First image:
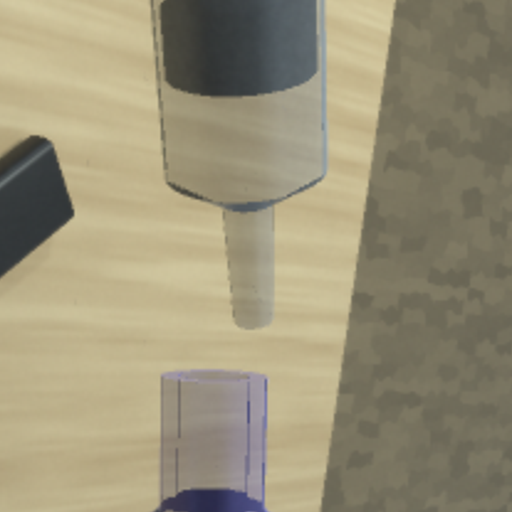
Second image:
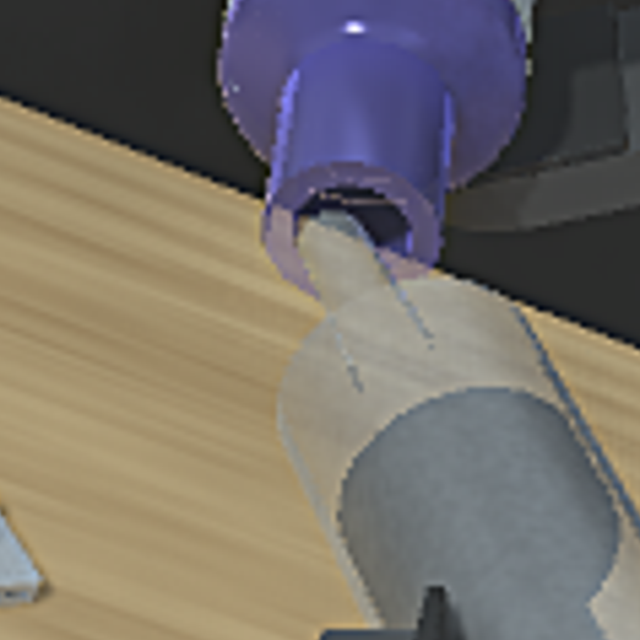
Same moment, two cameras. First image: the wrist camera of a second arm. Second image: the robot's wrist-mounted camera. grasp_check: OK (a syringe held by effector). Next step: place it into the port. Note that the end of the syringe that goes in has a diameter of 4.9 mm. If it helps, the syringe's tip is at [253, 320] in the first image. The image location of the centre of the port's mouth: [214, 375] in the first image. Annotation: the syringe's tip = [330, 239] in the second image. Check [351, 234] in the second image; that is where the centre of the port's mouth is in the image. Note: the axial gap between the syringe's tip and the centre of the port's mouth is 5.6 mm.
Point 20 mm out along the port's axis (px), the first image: [217, 170]
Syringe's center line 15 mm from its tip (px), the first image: [246, 175]
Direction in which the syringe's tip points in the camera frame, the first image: [0.06, 0.80, 0.60]
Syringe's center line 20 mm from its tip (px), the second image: [435, 440]
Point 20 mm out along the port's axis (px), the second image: [323, 444]
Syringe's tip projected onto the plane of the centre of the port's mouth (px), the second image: [338, 184]
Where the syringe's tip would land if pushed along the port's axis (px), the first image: [251, 376]

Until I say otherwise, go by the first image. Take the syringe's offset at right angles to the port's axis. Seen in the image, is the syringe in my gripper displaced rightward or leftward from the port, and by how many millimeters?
Rightward, 3.8 mm

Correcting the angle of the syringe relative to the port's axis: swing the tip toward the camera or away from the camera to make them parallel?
Toward

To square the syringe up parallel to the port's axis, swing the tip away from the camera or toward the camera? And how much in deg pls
21° toward

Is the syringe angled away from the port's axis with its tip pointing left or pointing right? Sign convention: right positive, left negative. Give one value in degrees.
+4

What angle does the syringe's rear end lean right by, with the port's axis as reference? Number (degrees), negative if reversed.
-4

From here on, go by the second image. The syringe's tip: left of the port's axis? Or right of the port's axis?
Left

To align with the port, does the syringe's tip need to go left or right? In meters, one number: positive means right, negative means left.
+0.0012

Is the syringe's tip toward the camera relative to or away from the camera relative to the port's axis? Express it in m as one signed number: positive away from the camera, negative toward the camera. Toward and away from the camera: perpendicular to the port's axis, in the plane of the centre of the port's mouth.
-0.0036

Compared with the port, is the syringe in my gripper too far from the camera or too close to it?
It's too close to the camera.
